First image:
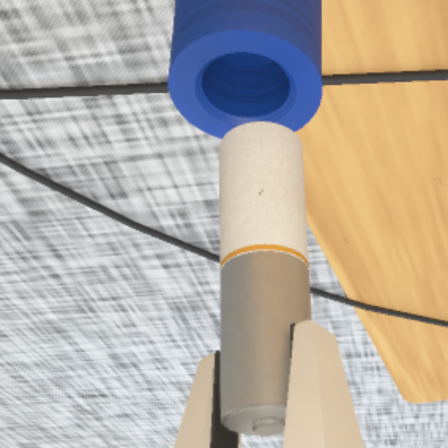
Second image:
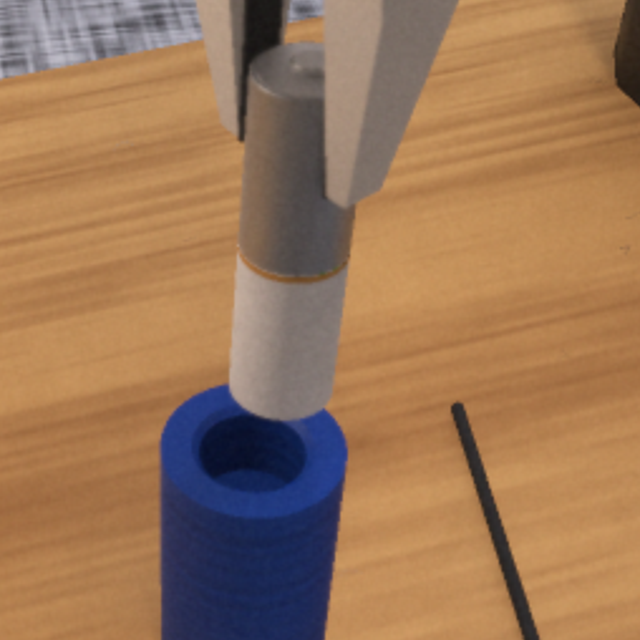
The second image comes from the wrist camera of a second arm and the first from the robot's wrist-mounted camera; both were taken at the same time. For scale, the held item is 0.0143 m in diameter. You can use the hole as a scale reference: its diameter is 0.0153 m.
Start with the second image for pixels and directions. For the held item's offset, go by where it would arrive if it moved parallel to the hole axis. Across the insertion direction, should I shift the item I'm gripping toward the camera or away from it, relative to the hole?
I should shift it toward the camera.
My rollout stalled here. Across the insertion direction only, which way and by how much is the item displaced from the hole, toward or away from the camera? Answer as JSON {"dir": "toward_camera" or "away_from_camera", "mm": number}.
{"dir": "away_from_camera", "mm": 3}
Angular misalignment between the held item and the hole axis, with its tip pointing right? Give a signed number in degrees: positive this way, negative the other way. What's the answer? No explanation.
-1
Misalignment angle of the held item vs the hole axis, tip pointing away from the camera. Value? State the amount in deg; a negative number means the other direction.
-3
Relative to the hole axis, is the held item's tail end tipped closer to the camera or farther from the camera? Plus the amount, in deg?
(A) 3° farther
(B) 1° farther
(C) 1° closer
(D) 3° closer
A
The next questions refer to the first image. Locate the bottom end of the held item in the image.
[261, 148]
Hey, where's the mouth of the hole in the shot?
[245, 91]
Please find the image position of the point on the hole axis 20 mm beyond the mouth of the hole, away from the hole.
[241, 186]
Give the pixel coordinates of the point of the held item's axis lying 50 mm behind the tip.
[269, 422]
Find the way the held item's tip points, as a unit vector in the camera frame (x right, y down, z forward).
[-0.05, -0.92, 0.38]
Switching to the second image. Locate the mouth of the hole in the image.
[253, 447]
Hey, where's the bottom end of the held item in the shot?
[280, 387]
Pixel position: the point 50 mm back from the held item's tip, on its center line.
[311, 69]
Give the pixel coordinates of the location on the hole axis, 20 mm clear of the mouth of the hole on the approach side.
[259, 344]
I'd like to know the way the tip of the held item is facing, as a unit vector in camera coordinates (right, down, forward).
[0.04, 0.76, 0.65]
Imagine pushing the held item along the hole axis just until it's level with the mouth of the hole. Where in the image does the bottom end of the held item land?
[276, 433]
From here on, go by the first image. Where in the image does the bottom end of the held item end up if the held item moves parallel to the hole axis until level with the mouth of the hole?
[262, 106]
